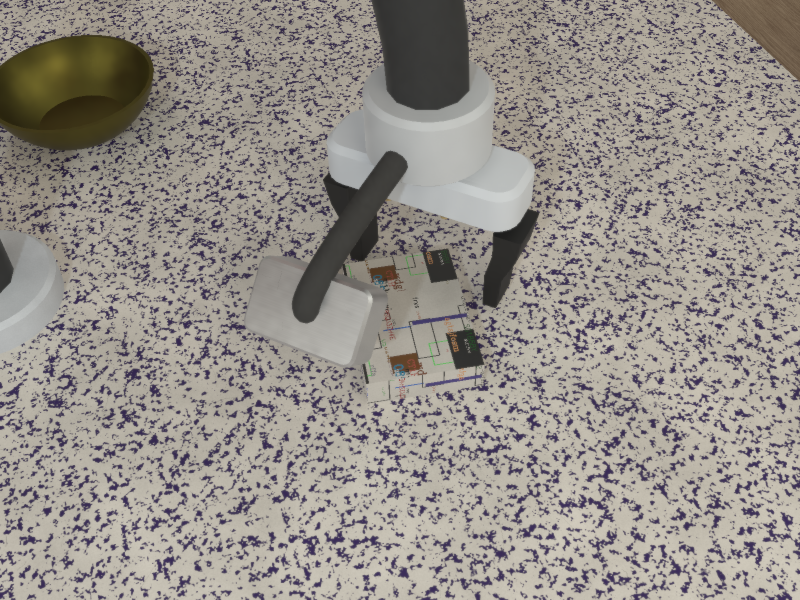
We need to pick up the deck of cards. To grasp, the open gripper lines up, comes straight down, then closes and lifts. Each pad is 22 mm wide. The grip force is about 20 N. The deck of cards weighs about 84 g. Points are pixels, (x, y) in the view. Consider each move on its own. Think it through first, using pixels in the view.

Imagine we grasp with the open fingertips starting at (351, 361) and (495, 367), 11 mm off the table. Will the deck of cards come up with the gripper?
Way in: clear.
The fingers overlap it by 7 mm from their tips.
Width at the pads: 69 mm
Once gripped, the pads press on it about 10° from head-on.
Weight: about 84 g
Center of mass: (410, 322), 33 mm horizontally from the middle of where it's gripped
The pads can hold that.
Answer: Yes

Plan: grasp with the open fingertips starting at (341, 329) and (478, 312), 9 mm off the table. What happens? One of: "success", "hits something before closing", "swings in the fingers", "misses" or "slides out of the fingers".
Way in: clear.
The fingers overlap it by 9 mm from their tips.
Width at the pads: 64 mm
Once gripped, the pads press on it head-on.
Weight: about 84 g
Center of mass: (410, 322), 1 mm horizontally from the middle of where it's gripped
The pads can hold that.
Answer: success
